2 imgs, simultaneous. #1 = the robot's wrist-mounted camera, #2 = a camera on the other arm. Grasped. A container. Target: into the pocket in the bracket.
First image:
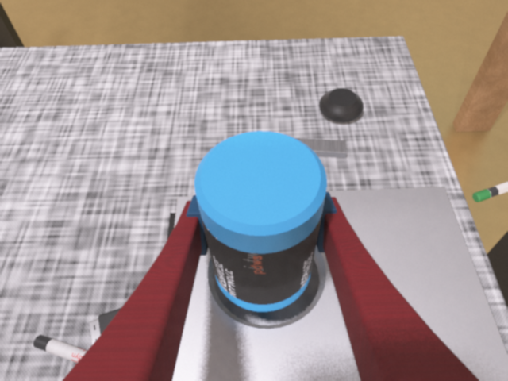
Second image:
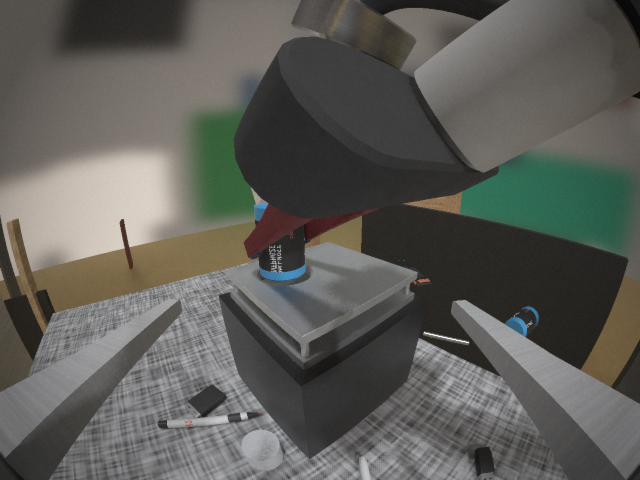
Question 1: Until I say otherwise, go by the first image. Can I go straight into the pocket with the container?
Yes. It's lined up and straight, so guide it straight in.
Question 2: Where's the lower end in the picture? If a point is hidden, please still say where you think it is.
[262, 266]
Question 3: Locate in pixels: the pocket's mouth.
[266, 269]
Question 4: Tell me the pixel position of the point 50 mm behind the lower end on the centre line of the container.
[260, 192]
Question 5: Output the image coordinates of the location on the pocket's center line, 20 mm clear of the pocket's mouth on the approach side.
[266, 244]
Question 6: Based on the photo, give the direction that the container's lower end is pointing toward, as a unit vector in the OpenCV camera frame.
[0.03, 0.60, 0.80]
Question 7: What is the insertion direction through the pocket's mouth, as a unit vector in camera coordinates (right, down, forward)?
[0.03, 0.60, 0.80]
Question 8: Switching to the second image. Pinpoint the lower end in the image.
[282, 272]
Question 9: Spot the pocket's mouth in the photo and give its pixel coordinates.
[285, 272]
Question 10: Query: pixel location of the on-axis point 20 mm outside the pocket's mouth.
[283, 249]
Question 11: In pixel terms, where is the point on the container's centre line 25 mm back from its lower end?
[280, 243]
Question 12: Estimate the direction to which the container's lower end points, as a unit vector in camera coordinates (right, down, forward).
[0.01, 0.95, 0.30]
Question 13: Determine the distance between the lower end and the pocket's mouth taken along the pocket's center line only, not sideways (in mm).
0.1 mm
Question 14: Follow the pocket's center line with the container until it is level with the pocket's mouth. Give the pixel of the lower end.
[282, 272]
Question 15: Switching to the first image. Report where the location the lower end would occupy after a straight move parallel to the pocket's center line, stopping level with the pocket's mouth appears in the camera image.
[262, 267]
